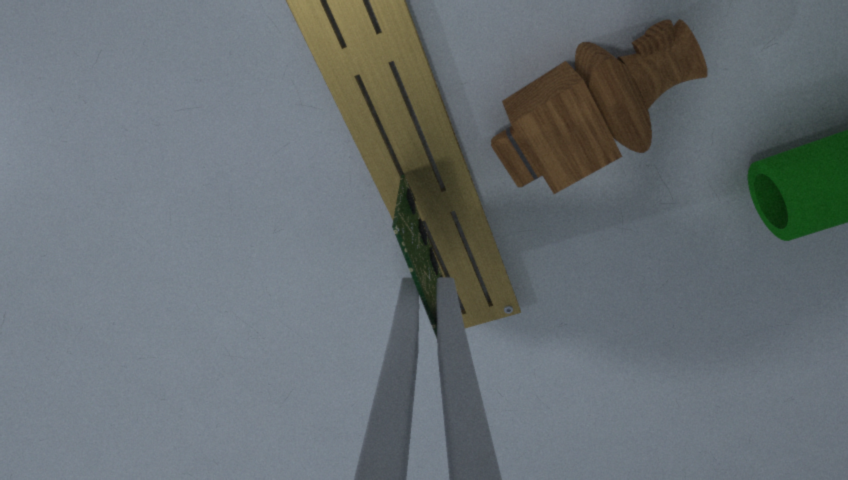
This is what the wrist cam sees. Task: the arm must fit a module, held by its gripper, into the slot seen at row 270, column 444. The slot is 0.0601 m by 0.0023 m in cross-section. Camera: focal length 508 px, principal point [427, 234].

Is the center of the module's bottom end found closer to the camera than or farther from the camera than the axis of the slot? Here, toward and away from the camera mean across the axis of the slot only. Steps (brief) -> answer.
Leading end at [425, 235], slot at [444, 270]
Gap along the axis ≈ 8.2 mm
Pushed straight in, it lands at [425, 226]
Its miss has a component of 44.4 px closer to the camera
Scale that way ≈ 1.74 px/mm
Offset = 44.4 / 1.74 = 25.5 mm
So: Closer

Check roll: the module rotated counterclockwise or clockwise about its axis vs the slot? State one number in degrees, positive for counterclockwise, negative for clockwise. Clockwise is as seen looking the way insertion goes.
-2

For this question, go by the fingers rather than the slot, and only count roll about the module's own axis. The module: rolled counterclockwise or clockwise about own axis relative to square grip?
Counterclockwise

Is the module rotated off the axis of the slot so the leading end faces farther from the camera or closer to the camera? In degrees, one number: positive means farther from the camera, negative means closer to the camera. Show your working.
If it were straight, the module would be seen about 32° from end-on
It's seen about 20° from end-on
Its back end leans 32 - 20 = 12° closer to the camera, so its leading end points farther from the camera
So: 12
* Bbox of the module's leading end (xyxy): [401, 176, 447, 290]
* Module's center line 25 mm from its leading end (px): [426, 257]
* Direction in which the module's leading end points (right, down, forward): [-0.01, -0.34, 0.94]
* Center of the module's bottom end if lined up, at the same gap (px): [445, 280]
